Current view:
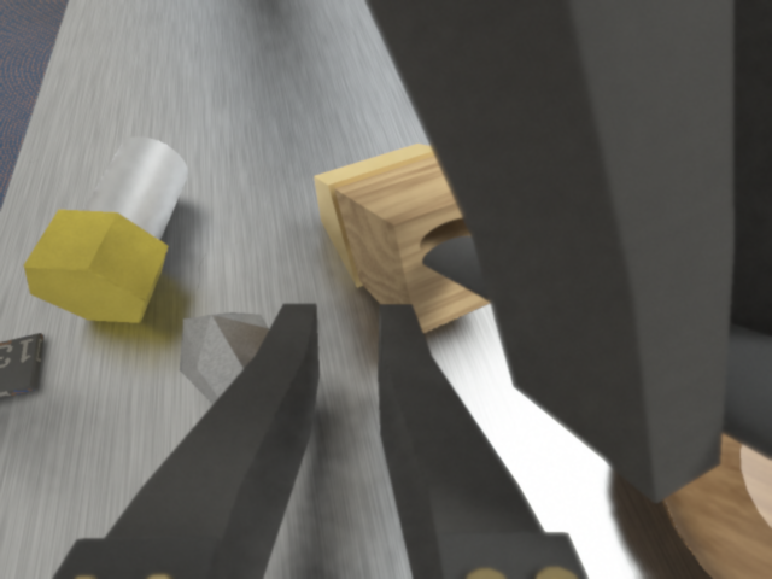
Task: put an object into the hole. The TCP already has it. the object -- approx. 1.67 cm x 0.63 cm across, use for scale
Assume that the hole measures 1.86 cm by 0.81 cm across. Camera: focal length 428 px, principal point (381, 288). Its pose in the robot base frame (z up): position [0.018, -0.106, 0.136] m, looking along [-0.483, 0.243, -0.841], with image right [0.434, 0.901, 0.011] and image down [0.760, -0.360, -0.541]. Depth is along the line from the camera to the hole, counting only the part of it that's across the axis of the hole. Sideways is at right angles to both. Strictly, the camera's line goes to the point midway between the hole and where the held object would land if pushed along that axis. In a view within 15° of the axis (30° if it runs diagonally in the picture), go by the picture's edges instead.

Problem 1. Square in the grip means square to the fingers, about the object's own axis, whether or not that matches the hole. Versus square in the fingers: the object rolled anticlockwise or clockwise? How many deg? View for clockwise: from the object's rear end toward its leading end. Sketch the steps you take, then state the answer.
Across its leading end, its midline runs from (448, 240) to (452, 262)
Square in the fingers, that would run from (448, 240) to (452, 262)
So it's rolled about 0°
Answer: 0°

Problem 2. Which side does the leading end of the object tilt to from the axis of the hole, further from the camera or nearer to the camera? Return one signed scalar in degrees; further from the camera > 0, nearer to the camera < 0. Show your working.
If it were straight, the object would be seen about 36° from end-on
It's seen about 31° from end-on
Its rear end leans 36 - 31 = 5° nearer to the camera, so its leading end points further from the camera
Answer: 5

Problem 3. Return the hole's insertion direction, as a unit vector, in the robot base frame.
[-0.86, 0.00, -0.51]

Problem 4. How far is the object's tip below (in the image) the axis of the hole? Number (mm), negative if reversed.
3.7

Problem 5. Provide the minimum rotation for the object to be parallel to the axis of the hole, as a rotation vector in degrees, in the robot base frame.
[-1, 6, 1]

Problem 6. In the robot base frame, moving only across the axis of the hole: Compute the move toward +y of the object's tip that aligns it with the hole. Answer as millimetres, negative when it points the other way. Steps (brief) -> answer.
Move toward the bottom of the picture ≈ -3.7 mm, along [0.37, -0.70, -0.61]
Move further from the camera ≈ 0.4 mm, along [0.36, 0.72, -0.60]
y: -3.7 × -0.7 + 0.4 × 0.72 = 2.9 mm
Answer: 2.9

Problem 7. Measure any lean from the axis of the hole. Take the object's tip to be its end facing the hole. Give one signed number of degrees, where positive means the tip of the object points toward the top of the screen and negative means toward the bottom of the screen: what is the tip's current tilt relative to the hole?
-4

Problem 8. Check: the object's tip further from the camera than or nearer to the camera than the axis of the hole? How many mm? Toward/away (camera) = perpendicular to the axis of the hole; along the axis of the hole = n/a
Nearer, 0.4 mm

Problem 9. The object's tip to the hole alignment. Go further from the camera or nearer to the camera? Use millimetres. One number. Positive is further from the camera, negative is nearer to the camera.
0.4
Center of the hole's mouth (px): (450, 235)
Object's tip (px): (450, 251)
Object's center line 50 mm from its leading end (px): (606, 319)
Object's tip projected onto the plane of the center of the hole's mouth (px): (442, 246)
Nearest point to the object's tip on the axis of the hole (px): (458, 239)
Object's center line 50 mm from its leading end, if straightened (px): (612, 346)
